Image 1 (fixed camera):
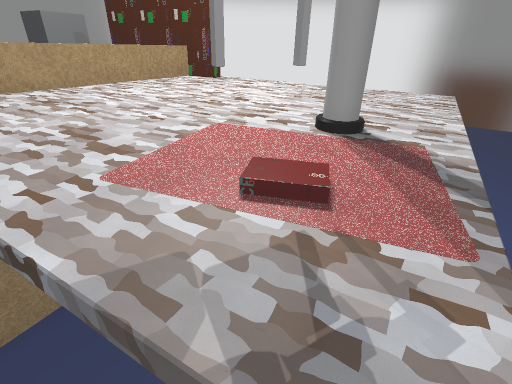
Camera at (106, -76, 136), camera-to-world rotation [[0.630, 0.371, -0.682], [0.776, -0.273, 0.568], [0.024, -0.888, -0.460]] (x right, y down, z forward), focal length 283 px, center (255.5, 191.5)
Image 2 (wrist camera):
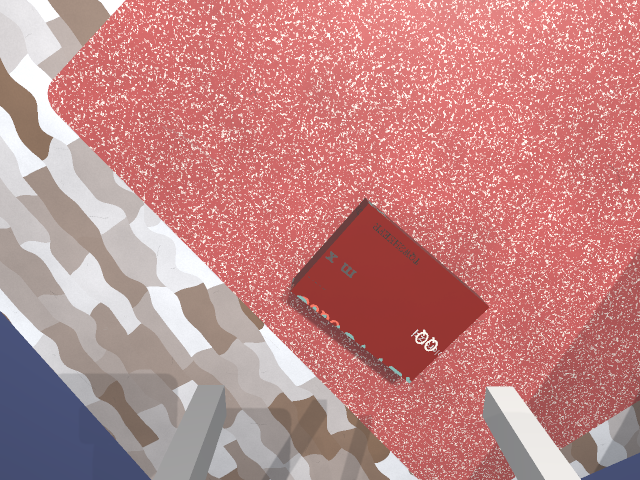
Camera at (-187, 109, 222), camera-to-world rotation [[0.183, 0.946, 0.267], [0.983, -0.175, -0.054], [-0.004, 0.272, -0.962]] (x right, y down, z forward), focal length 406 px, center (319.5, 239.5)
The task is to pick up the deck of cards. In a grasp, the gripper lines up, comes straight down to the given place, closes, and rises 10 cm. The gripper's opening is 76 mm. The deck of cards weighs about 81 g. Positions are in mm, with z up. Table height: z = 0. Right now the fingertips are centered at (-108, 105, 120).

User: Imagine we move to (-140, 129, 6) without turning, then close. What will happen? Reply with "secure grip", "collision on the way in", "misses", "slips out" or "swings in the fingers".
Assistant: slips out

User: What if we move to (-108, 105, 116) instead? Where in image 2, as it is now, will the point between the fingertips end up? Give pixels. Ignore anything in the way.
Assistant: (353, 391)

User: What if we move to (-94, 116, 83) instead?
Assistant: (382, 365)

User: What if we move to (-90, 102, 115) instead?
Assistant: (354, 440)

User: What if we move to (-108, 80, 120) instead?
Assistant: (272, 412)

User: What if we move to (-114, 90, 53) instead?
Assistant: (308, 298)

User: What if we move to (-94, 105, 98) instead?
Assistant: (356, 393)

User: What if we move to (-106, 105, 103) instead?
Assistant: (351, 373)
